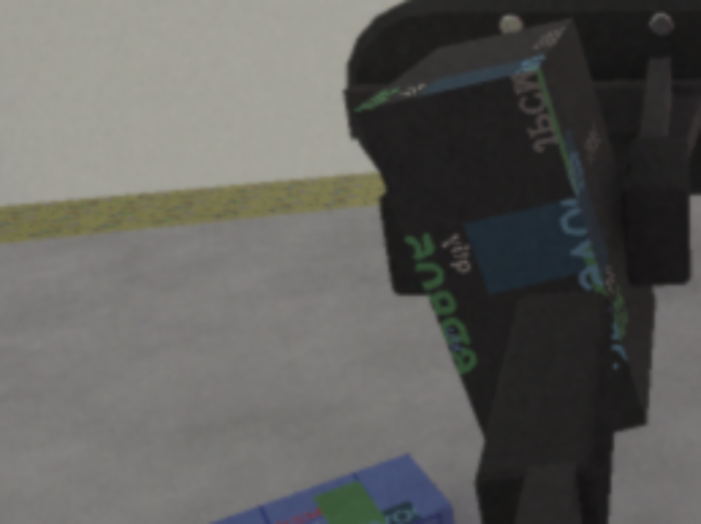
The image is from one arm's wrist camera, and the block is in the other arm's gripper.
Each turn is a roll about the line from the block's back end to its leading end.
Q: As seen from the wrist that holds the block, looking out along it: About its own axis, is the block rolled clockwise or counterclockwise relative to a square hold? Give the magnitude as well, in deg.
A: clockwise, 12°
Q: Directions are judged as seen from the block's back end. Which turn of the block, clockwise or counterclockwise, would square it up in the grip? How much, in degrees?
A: counterclockwise, 12°
